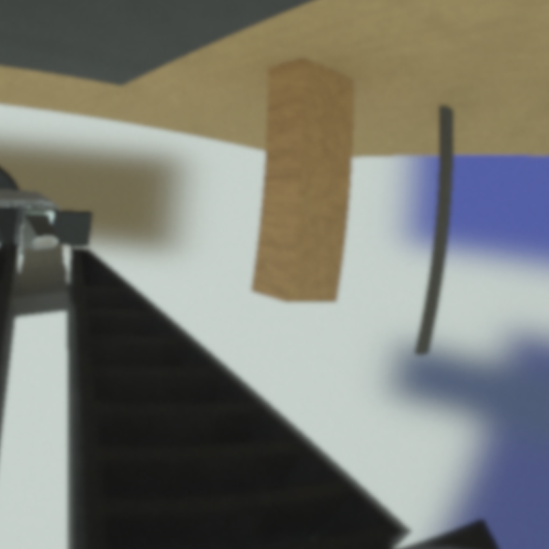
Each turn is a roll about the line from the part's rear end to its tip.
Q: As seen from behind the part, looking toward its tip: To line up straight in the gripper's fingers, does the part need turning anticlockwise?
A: No
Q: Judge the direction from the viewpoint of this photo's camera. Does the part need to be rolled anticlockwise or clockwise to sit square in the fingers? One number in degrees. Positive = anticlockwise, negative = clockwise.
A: -11
